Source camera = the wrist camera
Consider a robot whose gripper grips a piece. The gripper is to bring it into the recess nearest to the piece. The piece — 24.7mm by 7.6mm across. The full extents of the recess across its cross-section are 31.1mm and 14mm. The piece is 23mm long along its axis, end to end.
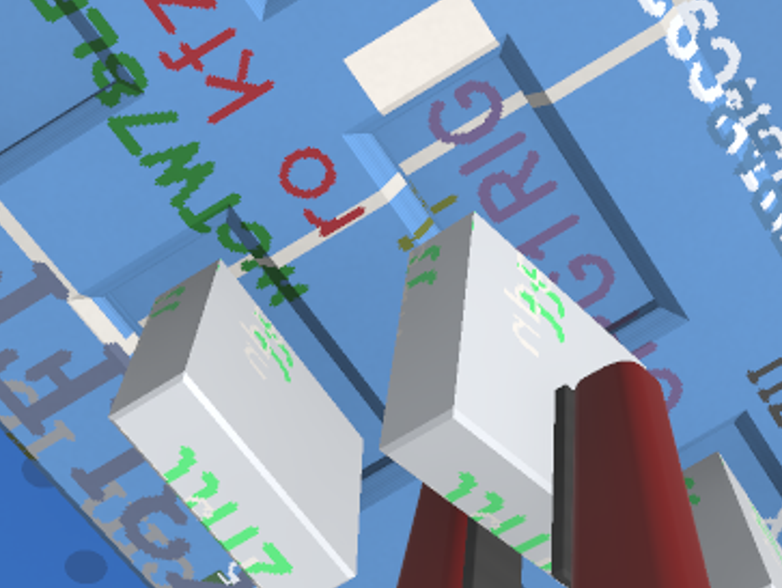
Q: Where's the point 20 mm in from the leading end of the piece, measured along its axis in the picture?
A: [524, 483]
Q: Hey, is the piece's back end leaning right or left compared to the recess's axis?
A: left
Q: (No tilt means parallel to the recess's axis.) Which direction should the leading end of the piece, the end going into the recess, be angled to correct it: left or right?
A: left
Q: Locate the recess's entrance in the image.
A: [523, 231]
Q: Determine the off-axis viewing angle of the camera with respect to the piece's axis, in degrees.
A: 44.1°
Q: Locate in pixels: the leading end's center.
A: [532, 308]
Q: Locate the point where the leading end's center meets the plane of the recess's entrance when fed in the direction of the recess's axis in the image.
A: [525, 273]
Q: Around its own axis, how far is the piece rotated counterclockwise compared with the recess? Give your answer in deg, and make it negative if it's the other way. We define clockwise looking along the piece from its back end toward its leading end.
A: 9.4
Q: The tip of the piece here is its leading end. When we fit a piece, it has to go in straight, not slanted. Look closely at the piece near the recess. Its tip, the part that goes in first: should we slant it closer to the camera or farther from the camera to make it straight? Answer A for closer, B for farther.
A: B
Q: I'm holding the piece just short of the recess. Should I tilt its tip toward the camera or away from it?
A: Away from the camera.
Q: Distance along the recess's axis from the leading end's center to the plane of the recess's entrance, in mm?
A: 7.6 mm
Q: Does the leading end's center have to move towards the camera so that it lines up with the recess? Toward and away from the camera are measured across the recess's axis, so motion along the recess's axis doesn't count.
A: yes
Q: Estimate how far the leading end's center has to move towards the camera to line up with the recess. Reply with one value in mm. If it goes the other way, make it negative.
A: 4.3
